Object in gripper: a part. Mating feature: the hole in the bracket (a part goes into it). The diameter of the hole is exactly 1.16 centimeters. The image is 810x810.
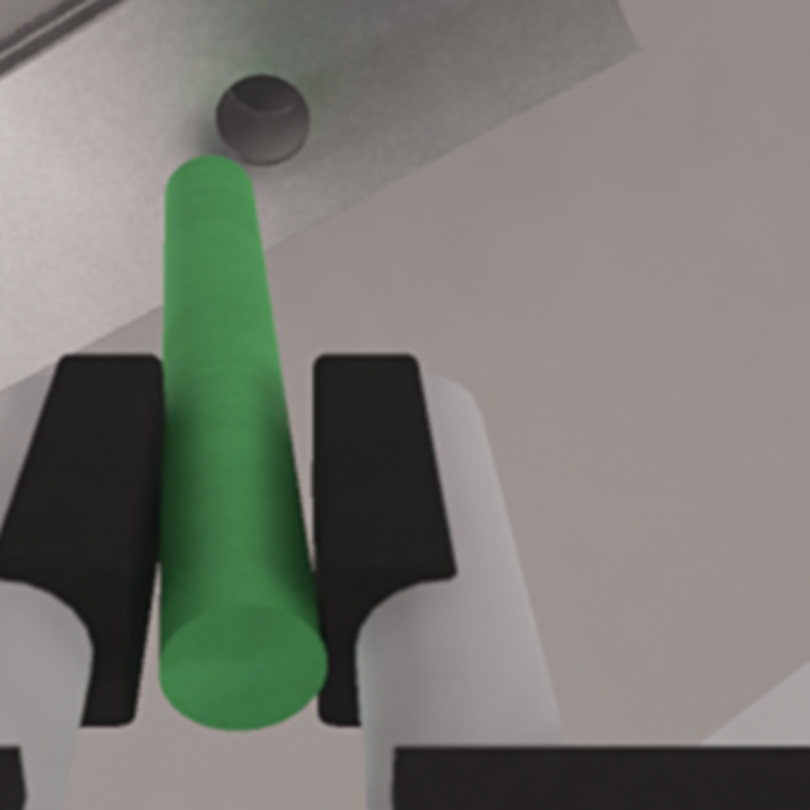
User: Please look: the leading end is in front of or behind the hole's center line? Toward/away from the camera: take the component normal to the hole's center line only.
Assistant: Behind
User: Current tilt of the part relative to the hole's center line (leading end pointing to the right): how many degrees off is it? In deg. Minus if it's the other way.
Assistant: -6
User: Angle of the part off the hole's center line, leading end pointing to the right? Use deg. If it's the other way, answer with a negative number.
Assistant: -6
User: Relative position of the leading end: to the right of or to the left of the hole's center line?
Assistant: Left
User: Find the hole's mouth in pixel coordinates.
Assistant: x=262, y=121
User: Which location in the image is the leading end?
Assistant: x=209, y=198
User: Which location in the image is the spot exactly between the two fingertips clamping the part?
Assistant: x=239, y=426
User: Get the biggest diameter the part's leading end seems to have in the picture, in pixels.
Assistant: 90 px
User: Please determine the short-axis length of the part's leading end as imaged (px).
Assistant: 83 px
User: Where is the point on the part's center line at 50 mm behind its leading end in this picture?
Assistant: x=226, y=432
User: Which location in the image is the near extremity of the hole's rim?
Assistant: x=269, y=74
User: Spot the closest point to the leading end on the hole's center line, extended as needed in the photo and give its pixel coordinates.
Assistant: x=259, y=147
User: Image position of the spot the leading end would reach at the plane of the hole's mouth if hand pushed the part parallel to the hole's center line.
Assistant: x=214, y=170
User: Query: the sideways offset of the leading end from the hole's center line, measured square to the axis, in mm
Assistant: 8.6 mm
